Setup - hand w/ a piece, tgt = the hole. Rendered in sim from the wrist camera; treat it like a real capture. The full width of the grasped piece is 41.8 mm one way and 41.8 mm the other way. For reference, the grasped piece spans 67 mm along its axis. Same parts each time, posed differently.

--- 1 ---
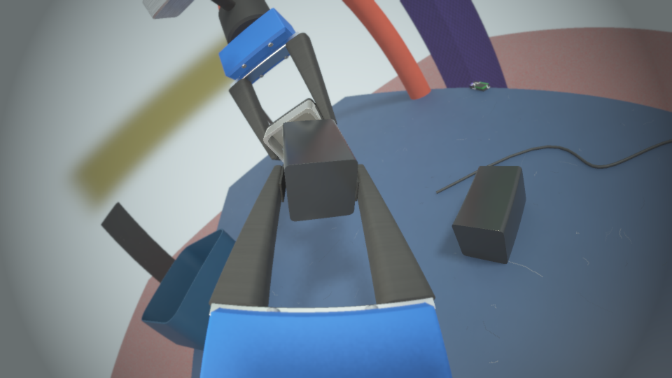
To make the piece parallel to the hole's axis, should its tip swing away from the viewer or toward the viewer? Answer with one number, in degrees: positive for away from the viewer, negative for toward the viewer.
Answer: -5
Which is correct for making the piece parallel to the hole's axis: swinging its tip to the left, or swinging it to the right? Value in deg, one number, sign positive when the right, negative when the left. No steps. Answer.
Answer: 7
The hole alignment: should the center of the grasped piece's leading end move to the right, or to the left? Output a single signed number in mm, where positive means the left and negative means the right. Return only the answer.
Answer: 5.4
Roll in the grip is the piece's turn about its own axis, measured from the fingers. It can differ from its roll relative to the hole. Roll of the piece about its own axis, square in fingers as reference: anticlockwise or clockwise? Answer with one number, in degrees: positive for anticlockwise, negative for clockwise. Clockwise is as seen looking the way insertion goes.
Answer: 0
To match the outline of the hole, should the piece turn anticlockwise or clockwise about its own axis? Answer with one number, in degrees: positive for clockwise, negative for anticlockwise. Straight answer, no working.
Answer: -35
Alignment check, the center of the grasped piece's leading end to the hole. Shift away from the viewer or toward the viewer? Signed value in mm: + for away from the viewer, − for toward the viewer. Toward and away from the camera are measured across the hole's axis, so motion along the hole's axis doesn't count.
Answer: 3.6
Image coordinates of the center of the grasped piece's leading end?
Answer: (309, 144)

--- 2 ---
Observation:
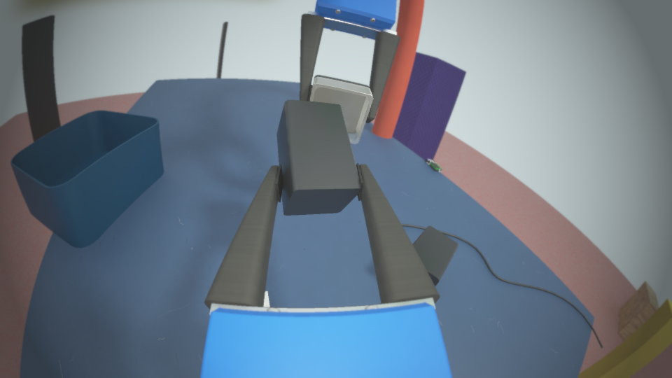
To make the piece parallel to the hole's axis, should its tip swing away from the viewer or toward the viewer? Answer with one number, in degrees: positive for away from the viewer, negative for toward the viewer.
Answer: 22
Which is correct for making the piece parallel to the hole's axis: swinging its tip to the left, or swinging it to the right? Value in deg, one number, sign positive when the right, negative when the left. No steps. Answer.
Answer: 11
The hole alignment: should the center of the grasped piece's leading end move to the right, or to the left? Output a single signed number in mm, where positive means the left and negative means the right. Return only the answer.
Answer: -23.3
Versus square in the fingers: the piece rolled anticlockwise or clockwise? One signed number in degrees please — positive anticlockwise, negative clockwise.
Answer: -17
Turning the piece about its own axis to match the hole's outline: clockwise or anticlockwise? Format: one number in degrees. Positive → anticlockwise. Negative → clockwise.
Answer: 5
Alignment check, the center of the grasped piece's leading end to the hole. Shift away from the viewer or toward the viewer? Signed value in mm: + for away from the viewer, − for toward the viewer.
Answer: 4.7
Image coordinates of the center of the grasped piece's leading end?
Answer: (307, 120)

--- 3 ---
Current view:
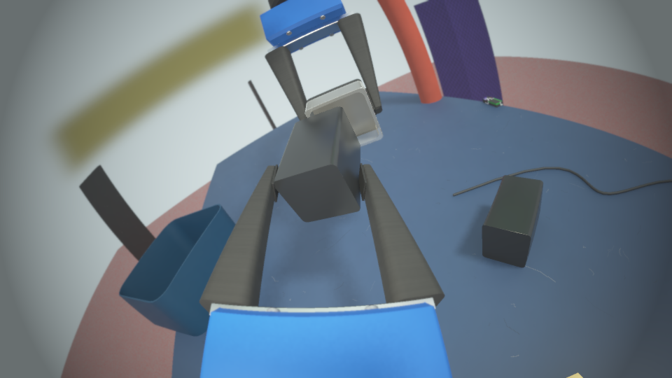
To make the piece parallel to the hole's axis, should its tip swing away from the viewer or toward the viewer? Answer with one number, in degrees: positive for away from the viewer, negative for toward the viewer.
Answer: 3
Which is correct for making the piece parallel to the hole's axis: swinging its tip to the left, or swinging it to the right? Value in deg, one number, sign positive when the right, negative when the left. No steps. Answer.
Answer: -7
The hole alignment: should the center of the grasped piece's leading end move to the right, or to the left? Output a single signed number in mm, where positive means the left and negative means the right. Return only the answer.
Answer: -14.9
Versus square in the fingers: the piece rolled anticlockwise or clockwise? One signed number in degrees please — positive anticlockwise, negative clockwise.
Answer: 26
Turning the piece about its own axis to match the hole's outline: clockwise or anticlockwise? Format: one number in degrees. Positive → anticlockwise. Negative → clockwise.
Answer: 0
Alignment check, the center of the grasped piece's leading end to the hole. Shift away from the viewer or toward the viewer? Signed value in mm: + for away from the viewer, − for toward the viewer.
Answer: -6.2
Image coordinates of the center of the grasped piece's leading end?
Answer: (328, 135)

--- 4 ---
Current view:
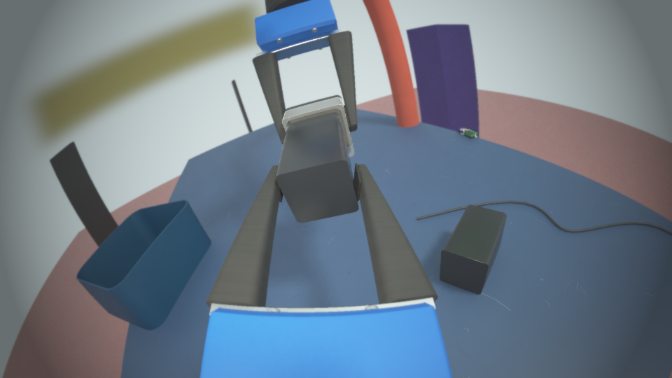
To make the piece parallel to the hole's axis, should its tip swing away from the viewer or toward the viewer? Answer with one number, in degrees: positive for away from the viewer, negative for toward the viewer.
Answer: 0
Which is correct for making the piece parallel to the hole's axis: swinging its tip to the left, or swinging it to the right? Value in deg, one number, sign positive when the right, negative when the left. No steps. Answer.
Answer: 0
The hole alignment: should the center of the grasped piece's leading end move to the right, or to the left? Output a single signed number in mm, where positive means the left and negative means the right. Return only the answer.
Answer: -0.7
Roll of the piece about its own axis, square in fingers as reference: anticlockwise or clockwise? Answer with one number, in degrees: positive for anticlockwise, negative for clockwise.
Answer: 15
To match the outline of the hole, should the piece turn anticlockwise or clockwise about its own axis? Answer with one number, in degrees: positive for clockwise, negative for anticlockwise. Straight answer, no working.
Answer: 0
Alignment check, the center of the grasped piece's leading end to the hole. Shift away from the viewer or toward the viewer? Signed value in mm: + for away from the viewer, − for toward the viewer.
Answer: -0.9
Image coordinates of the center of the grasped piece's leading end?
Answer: (318, 140)

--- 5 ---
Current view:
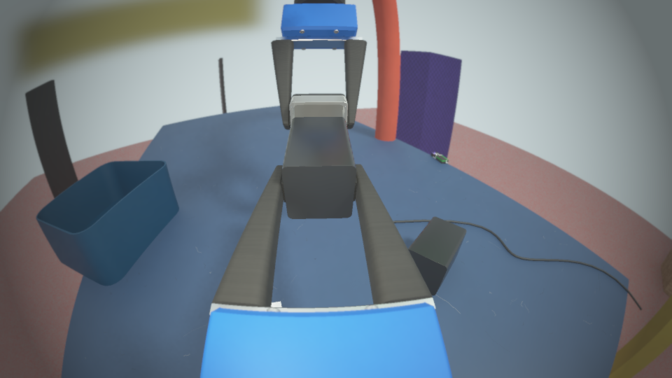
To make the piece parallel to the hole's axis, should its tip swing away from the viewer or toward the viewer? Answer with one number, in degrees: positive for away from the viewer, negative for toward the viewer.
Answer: 0
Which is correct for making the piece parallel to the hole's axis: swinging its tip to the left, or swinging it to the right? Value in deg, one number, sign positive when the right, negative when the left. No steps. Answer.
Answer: 0
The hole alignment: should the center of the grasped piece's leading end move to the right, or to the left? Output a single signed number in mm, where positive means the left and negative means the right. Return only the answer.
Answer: 0.0
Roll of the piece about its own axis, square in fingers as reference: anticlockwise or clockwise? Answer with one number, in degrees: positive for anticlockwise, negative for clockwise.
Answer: 0
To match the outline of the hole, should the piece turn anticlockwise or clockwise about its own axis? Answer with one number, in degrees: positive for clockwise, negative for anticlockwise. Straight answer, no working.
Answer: 0
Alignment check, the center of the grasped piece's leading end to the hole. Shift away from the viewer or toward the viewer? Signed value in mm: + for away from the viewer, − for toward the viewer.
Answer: 0.0
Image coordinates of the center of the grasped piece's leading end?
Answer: (318, 140)
